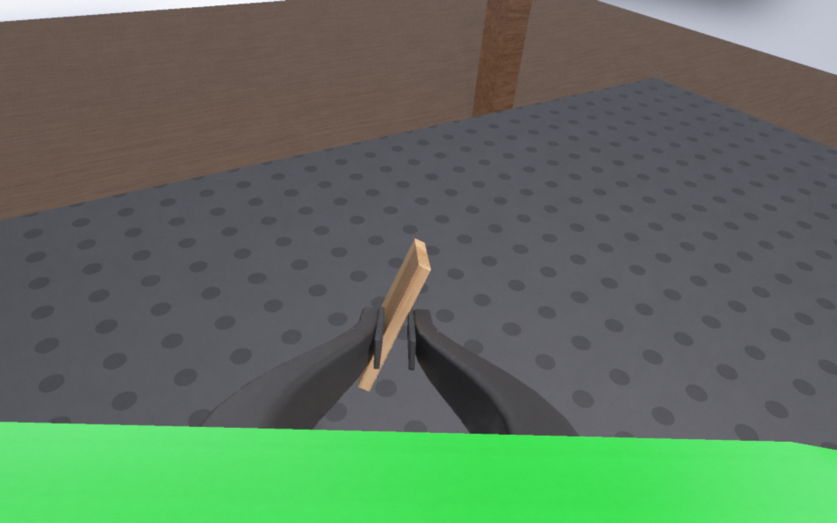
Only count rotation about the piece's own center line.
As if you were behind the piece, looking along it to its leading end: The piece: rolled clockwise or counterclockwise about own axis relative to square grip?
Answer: Clockwise
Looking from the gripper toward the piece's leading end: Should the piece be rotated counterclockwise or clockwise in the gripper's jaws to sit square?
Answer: Counterclockwise
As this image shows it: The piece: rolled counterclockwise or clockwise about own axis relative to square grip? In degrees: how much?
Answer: Clockwise, 23°
